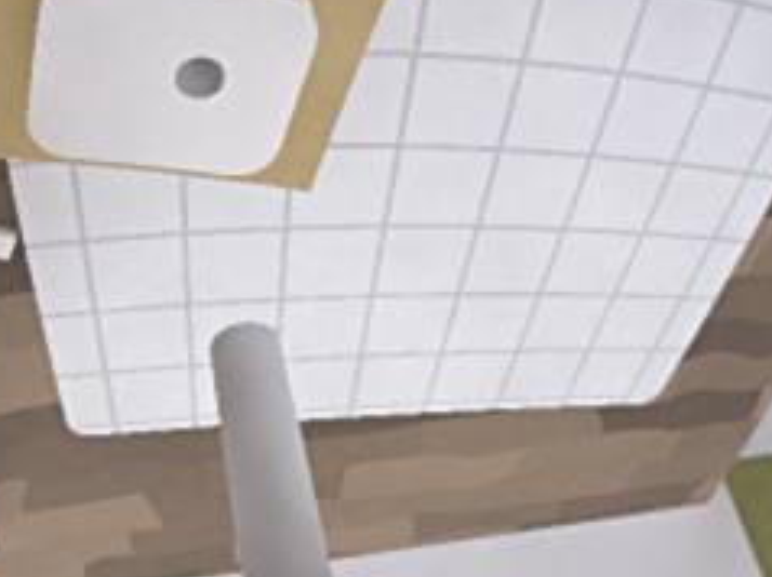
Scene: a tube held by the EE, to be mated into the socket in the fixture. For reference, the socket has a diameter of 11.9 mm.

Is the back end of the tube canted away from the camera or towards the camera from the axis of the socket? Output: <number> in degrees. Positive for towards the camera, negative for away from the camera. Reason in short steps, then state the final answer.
If it were straight, the tube would be seen about 48° from end-on
It's seen about 45° from end-on
Its back end leans 48 - 45 = 3° towards the camera, so its tip points away from the camera
=> 3

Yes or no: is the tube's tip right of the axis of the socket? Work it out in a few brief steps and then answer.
Tip at (244, 348), socket at (200, 78)
Gap along the axis ≈ 89.2 mm
Pushed straight in, it lands at (213, 73)
Its miss has a component of 13.8 px right
Scale that way ≈ 4.31 px/mm
Offset = 13.8 / 4.31 = 3.2 mm
=> Yes
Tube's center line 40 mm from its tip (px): (284, 563)
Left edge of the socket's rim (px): (174, 81)
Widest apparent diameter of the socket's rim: 51 px
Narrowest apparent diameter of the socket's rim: 42 px
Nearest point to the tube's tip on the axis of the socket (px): (225, 353)
